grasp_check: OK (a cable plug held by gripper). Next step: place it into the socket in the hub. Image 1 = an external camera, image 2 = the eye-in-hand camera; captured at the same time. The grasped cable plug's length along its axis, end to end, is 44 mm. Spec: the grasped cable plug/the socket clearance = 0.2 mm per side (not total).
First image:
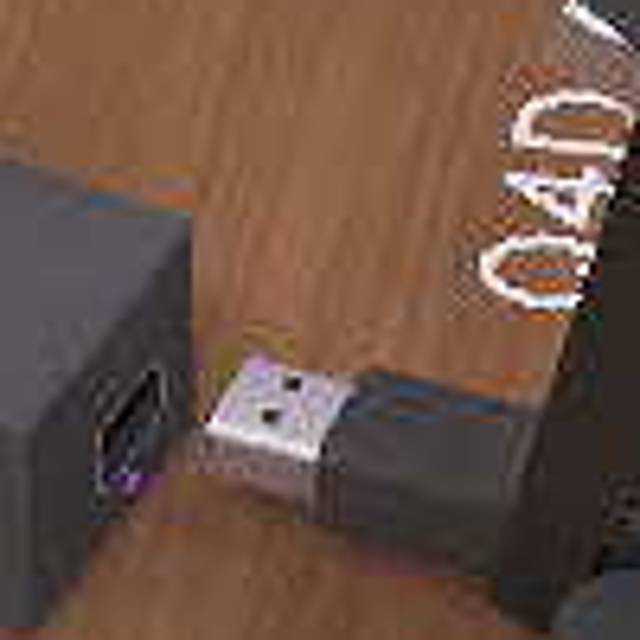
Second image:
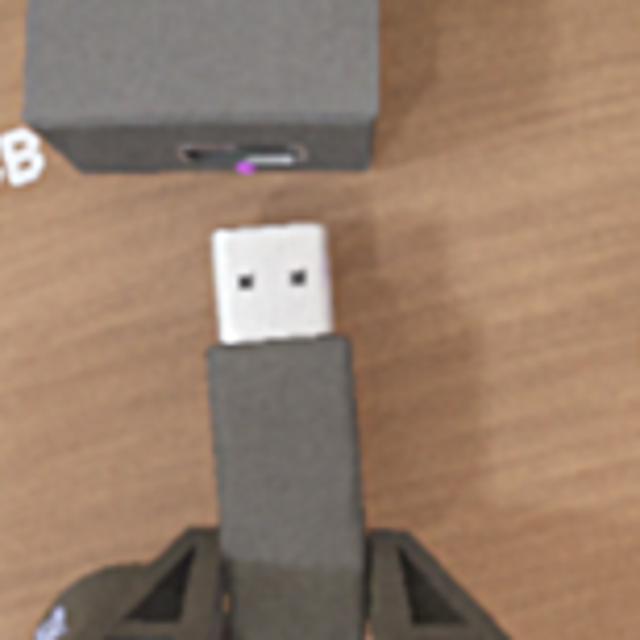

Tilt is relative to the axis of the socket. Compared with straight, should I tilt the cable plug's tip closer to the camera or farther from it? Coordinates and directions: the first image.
Farther from the camera.

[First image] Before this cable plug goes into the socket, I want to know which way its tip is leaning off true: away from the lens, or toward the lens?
Toward the lens

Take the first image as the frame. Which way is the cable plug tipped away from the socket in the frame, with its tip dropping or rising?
dropping

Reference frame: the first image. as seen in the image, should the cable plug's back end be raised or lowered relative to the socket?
it should be lowered.

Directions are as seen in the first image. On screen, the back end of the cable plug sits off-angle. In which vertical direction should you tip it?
Down

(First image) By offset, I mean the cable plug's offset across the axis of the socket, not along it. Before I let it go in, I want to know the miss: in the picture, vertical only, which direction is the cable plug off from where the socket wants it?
Up

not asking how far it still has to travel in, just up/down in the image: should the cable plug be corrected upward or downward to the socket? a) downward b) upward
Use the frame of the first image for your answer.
a

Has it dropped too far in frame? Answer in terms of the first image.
No
